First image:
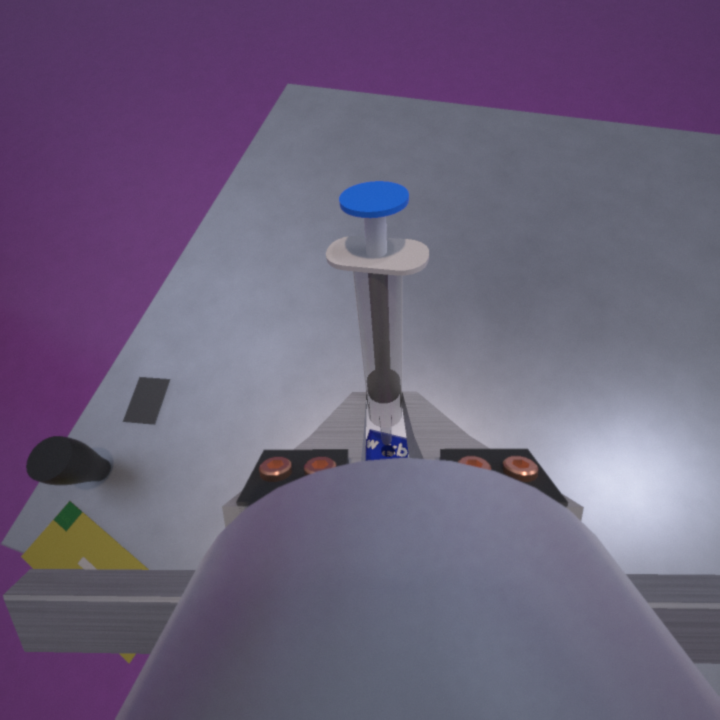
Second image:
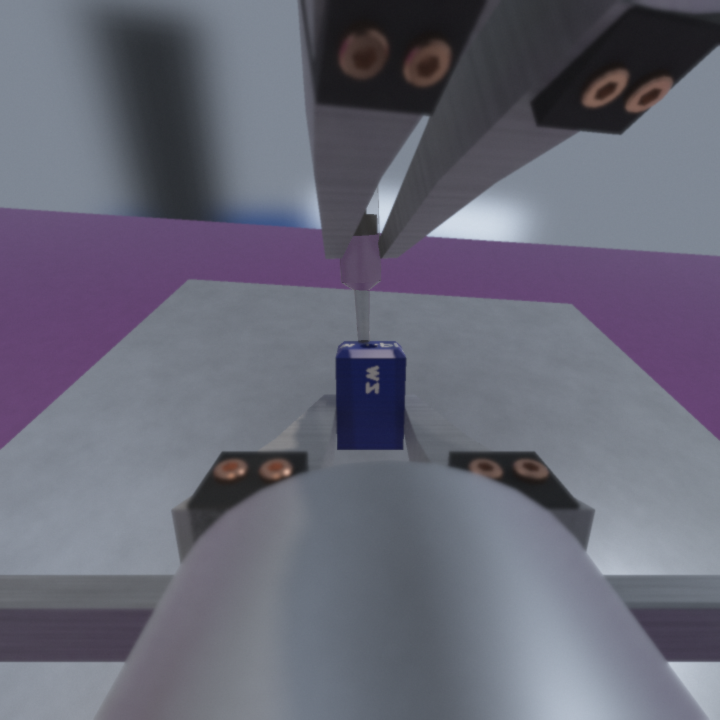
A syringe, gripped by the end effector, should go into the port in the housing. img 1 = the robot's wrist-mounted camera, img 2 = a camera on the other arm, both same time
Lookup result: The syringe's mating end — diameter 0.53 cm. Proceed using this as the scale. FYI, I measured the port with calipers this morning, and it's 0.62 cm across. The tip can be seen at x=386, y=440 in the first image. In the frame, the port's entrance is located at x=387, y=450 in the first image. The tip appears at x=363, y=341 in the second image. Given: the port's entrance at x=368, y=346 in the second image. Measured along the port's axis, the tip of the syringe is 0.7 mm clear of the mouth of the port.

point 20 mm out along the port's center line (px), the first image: x=389, y=425
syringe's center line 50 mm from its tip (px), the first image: x=382, y=366
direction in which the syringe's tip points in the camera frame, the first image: [0.08, 0.68, 0.73]
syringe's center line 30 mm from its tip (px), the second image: x=360, y=254
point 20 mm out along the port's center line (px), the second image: x=369, y=287
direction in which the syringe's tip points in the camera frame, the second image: [0.05, 0.96, 0.28]
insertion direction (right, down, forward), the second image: [0.00, 0.96, 0.27]
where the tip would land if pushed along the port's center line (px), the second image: x=363, y=343
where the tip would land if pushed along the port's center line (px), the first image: x=386, y=441
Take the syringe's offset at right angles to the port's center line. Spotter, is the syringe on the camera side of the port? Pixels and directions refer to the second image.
No
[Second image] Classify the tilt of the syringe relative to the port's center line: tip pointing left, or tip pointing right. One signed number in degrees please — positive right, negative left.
3
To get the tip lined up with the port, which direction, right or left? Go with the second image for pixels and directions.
right
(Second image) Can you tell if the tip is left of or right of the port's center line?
left
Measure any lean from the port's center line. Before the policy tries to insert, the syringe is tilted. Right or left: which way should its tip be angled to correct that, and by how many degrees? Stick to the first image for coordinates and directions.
Left, 3 degrees
